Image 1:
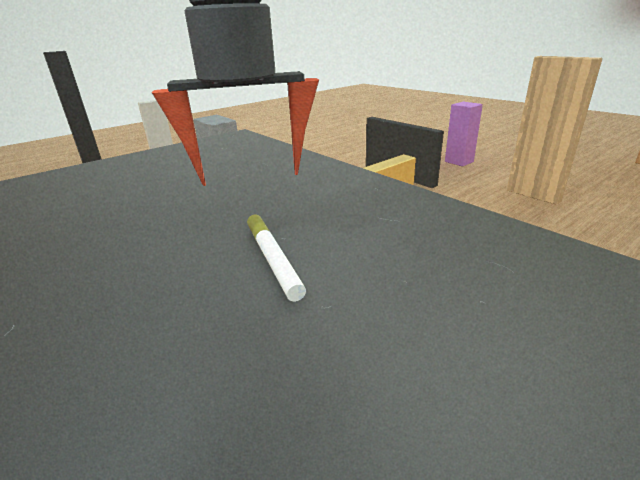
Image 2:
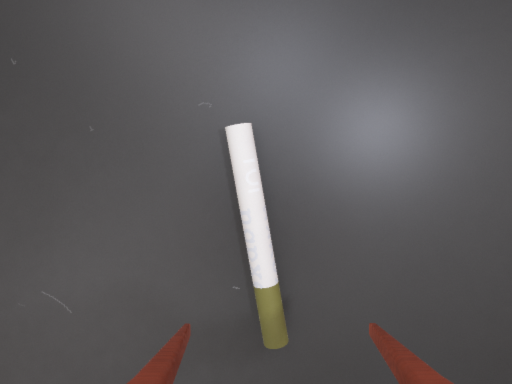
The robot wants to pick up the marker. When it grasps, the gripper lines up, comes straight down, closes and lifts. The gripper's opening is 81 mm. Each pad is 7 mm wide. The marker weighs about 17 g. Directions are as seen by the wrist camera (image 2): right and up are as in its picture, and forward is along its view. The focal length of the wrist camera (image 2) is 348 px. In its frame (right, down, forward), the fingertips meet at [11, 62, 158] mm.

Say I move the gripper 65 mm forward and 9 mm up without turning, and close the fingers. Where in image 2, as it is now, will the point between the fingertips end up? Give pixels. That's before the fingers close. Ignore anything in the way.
[272, 274]

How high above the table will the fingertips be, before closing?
6 mm

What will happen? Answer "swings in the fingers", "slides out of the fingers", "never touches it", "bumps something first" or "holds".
holds
